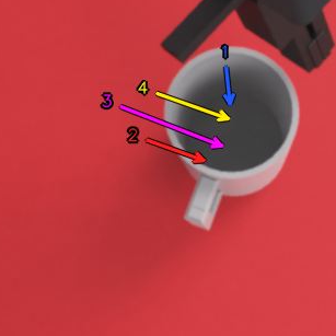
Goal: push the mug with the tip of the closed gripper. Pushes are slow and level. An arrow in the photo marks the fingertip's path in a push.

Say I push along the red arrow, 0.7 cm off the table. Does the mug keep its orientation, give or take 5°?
No

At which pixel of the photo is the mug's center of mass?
[230, 139]

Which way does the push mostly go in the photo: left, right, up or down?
right
